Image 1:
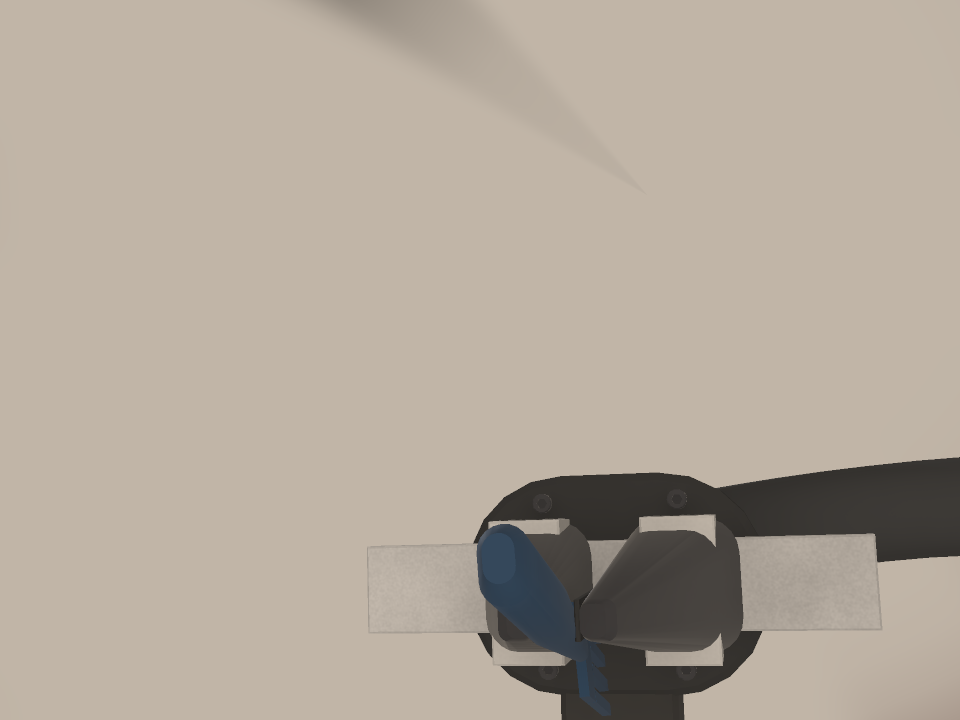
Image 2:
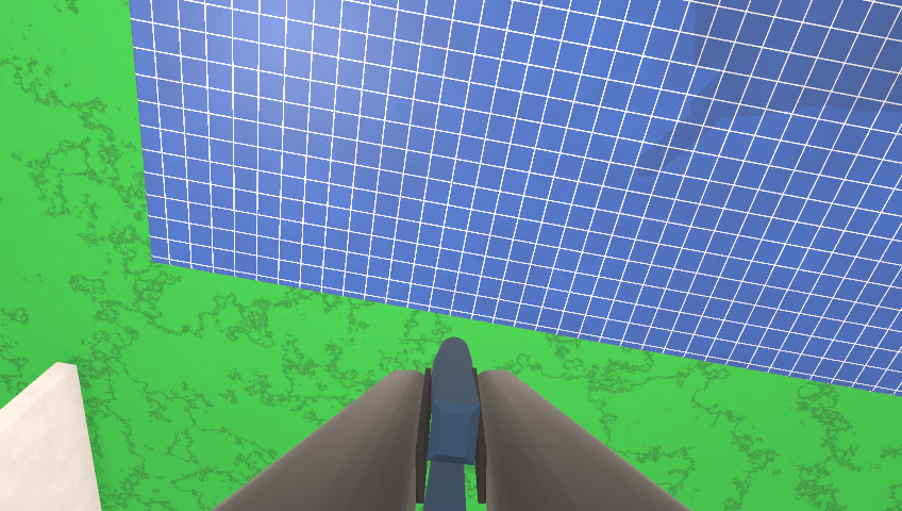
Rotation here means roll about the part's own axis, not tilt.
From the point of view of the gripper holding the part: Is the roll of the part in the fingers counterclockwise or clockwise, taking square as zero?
clockwise
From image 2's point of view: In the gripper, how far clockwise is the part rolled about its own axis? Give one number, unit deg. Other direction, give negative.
+6
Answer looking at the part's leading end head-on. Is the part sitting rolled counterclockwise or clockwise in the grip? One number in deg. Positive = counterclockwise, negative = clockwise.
+6
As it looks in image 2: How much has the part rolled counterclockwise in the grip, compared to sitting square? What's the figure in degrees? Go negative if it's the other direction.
-6
